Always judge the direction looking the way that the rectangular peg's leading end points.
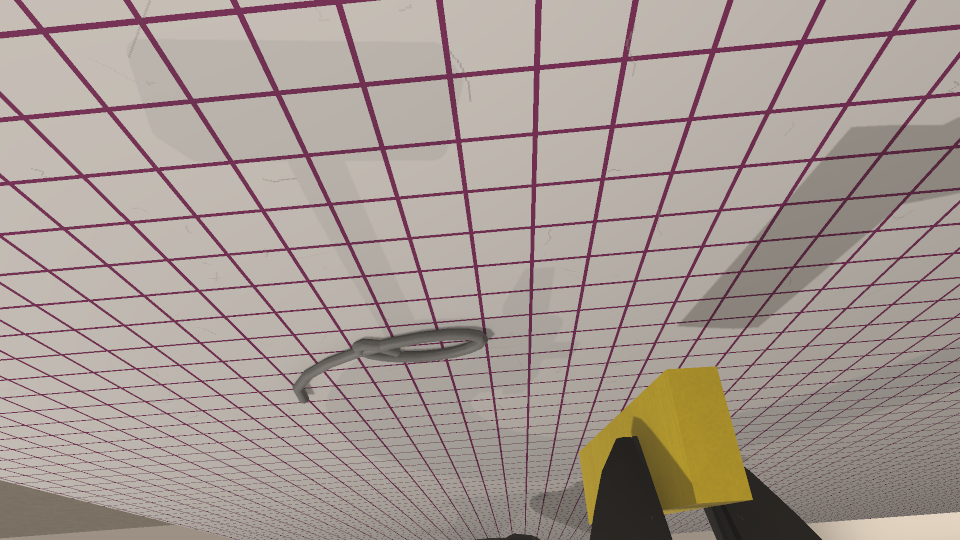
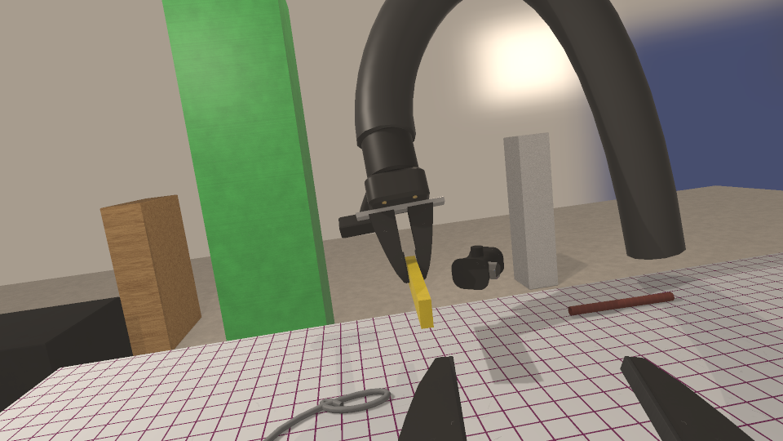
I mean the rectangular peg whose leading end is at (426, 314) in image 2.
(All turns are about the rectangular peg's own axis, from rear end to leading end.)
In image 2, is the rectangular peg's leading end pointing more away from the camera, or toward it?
Toward

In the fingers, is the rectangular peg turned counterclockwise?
Yes

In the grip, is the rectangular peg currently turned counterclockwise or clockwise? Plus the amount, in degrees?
Counterclockwise, 4 degrees
